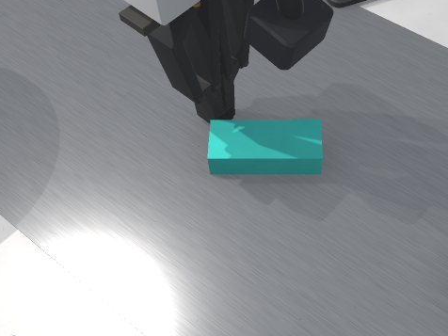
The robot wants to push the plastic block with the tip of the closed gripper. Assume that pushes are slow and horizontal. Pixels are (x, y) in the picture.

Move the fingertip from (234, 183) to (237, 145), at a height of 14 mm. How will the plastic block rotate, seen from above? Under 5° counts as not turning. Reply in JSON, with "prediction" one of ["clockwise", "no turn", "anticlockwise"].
{"prediction": "clockwise"}
